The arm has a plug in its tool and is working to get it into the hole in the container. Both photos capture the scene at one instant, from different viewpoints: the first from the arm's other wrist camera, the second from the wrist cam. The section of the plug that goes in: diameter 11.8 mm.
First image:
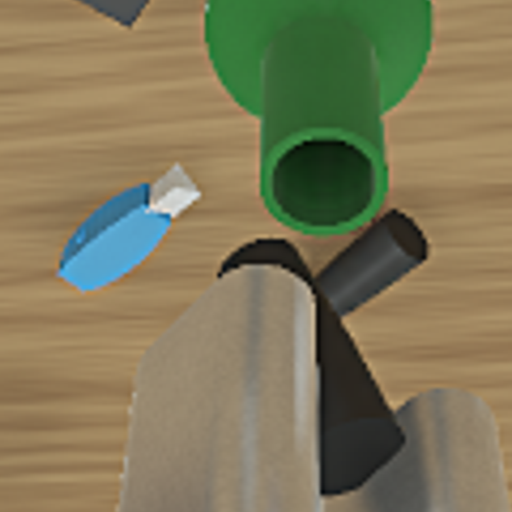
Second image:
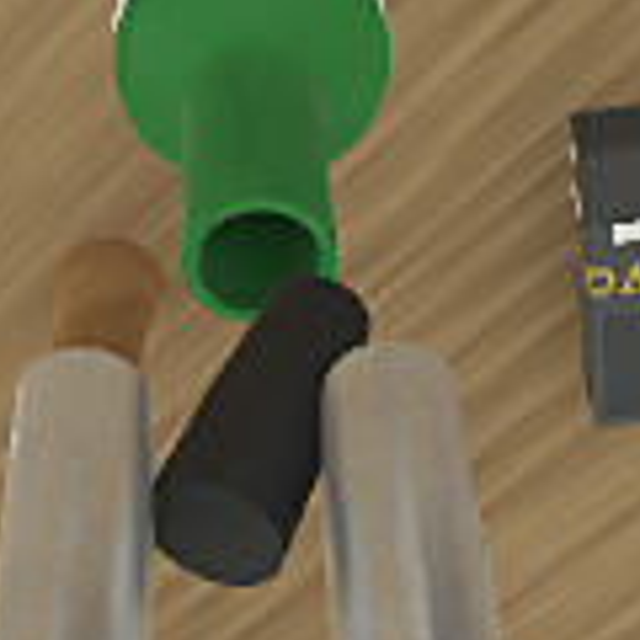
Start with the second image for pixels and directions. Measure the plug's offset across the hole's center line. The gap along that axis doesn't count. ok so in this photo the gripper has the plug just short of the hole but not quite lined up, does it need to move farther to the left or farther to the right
farther to the left
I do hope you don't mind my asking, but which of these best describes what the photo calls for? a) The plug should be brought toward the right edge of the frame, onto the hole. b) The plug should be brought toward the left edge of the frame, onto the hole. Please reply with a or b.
b
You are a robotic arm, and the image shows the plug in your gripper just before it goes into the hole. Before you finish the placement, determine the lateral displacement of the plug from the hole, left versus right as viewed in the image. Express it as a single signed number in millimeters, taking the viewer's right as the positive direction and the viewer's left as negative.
+5.5 mm
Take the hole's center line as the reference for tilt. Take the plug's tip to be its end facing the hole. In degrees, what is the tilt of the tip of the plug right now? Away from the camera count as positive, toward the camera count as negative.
-4.2°
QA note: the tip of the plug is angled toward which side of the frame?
Right
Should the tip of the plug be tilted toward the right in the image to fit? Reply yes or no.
no
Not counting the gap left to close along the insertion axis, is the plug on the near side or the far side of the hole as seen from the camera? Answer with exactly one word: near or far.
near
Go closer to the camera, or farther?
Farther.
